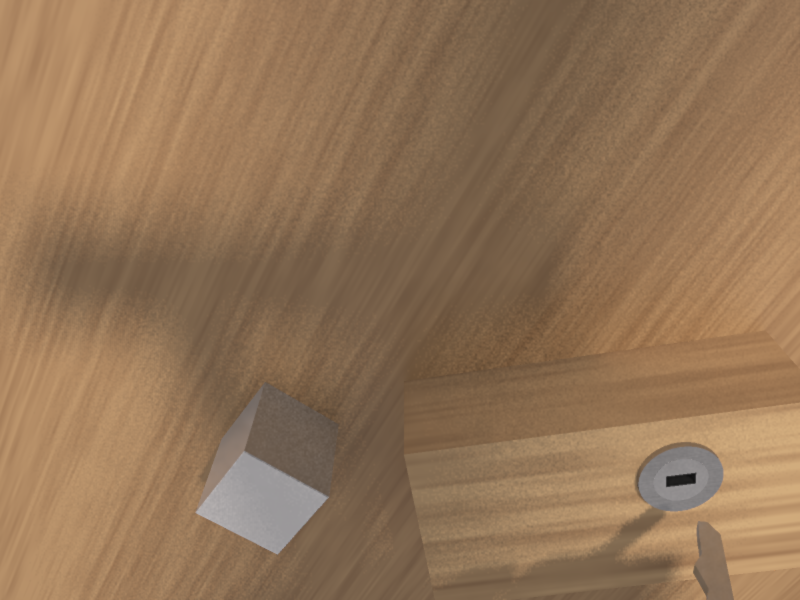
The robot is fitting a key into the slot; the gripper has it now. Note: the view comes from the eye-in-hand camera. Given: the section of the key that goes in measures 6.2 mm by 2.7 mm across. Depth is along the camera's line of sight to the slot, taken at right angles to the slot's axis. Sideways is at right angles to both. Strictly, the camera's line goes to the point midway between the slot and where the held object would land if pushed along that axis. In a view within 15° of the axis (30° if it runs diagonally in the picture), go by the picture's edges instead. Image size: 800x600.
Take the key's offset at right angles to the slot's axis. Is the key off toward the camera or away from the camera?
away from the camera

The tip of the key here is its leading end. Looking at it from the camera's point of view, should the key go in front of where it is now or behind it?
front

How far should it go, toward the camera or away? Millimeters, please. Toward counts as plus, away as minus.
+3 mm

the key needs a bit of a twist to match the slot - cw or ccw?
ccw

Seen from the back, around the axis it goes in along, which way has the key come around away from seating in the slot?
Clockwise

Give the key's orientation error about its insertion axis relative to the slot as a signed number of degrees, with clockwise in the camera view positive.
5.7°

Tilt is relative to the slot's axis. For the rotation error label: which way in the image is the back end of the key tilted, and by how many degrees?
Left, 12.5°

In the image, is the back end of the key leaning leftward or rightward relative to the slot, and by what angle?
Leftward, 12.5°

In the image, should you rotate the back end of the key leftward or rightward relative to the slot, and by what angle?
Rightward, 12.5°
